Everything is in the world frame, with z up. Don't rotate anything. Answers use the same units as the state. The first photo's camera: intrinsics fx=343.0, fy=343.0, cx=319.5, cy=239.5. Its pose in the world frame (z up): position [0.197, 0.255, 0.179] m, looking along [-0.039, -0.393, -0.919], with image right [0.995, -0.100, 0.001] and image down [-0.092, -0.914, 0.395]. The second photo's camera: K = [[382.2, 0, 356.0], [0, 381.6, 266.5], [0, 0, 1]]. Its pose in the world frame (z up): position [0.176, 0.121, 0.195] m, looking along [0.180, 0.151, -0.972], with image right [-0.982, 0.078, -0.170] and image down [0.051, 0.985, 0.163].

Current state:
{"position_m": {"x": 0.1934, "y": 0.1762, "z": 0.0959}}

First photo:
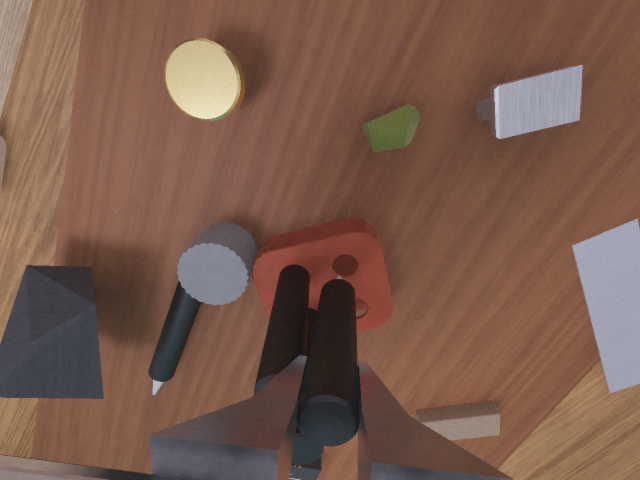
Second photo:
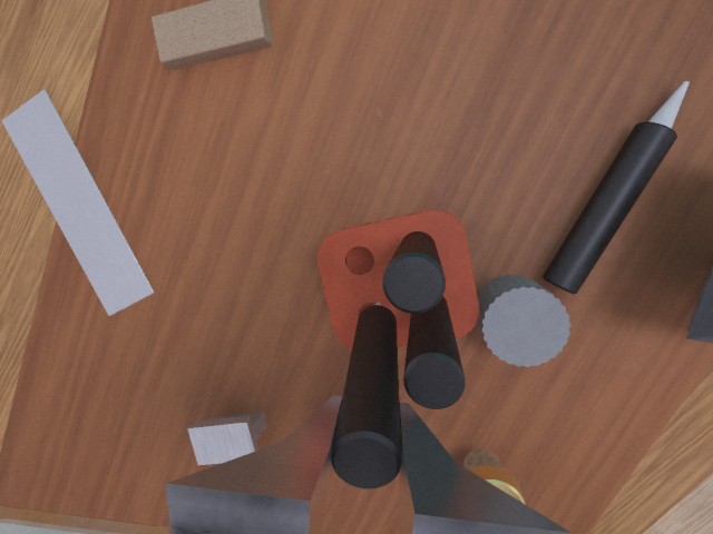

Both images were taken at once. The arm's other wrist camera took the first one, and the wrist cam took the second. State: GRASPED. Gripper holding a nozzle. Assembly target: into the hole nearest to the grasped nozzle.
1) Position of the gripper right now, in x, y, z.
{"x": 0.1934, "y": 0.1762, "z": 0.0959}

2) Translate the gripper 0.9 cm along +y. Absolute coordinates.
{"x": 0.1934, "y": 0.1852, "z": 0.0959}

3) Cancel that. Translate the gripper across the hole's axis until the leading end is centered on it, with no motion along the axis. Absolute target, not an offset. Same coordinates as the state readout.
{"x": 0.1969, "y": 0.1822, "z": 0.0959}
